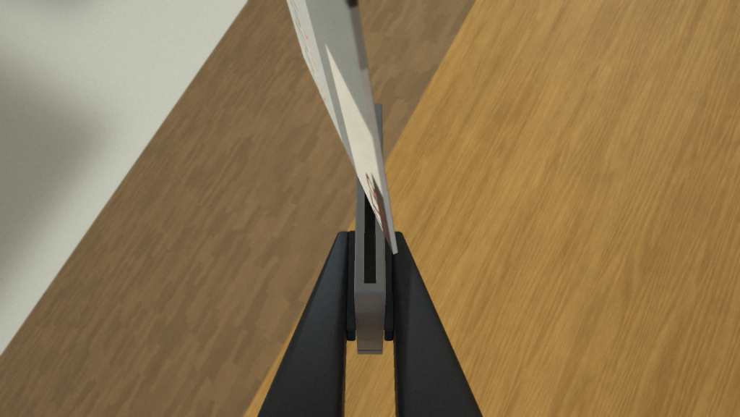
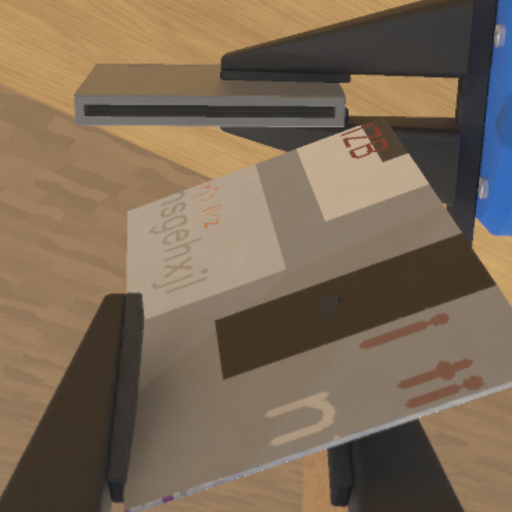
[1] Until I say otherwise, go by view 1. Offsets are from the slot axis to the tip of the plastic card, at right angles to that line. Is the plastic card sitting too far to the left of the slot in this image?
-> Yes
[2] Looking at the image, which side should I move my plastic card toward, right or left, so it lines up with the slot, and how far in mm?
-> Right, 5 mm
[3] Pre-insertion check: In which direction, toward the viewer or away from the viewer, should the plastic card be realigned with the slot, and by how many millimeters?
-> Away from the viewer, 9 mm
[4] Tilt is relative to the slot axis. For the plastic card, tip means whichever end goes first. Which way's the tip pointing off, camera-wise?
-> Away from the camera.
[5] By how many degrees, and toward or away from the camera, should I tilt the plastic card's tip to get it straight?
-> 5 degrees, toward the camera.
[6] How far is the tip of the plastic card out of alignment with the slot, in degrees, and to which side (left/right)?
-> 7 degrees, right
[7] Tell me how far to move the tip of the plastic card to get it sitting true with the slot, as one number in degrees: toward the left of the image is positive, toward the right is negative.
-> 7°
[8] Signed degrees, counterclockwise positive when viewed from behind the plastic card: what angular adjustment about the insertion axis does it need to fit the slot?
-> -21
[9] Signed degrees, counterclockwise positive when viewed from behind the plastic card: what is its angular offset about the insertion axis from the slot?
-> +21
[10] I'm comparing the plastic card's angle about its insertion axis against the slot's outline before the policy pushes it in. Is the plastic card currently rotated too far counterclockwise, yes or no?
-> Yes.
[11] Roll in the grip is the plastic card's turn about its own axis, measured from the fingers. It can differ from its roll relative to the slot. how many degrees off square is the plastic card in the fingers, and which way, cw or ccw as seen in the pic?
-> 20° ccw
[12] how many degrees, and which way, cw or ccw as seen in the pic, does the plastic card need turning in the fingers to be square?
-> 20° cw
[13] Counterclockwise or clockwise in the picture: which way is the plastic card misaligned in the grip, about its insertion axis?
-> counterclockwise
